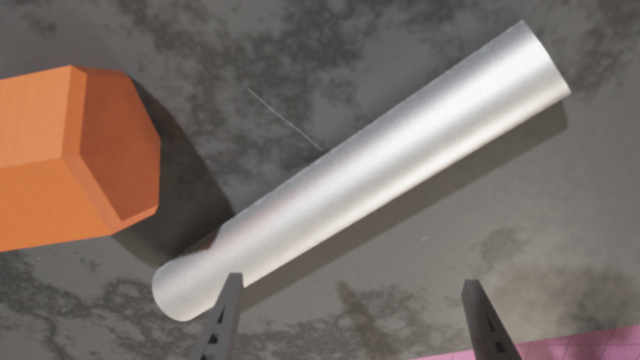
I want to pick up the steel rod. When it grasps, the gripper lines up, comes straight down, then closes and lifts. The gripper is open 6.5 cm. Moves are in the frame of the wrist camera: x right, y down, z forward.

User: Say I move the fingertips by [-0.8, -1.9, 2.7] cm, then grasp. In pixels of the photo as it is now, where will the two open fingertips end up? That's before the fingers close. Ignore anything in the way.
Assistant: [231, 211] and [418, 216]

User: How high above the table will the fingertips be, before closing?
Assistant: 2.3 cm

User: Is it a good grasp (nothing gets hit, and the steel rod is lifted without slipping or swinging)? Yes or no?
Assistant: No

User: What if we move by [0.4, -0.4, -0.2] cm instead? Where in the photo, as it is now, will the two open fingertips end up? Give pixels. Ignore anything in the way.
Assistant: [256, 270] and [480, 276]

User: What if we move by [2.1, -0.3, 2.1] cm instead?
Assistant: [315, 259] and [508, 264]

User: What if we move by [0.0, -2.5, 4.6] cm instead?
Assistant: [261, 192] and [429, 197]

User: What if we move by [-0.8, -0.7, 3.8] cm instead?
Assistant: [236, 240] and [412, 245]

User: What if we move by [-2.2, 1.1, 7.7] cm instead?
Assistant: [220, 271] and [365, 276]

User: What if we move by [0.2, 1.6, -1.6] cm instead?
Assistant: [242, 351] and [487, 359]

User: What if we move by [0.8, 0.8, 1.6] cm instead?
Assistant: [274, 296] and [472, 301]
